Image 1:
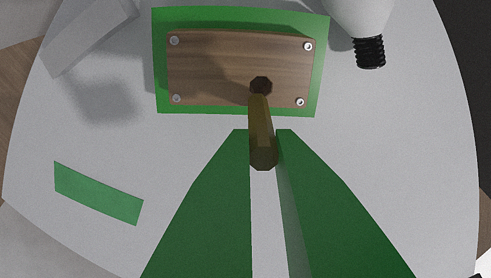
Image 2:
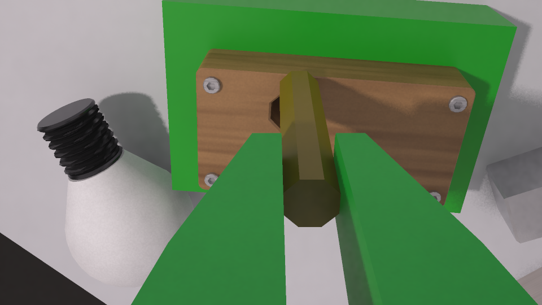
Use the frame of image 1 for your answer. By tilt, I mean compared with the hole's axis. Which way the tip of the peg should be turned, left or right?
It should be turned to the left.
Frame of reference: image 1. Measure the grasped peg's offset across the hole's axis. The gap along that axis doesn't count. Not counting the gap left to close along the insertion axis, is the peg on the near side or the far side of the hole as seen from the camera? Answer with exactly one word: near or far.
far
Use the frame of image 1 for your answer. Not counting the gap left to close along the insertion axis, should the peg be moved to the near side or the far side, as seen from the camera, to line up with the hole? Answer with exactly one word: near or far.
near
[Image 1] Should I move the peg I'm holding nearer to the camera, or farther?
I should move it nearer.
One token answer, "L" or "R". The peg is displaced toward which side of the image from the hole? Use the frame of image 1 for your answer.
L
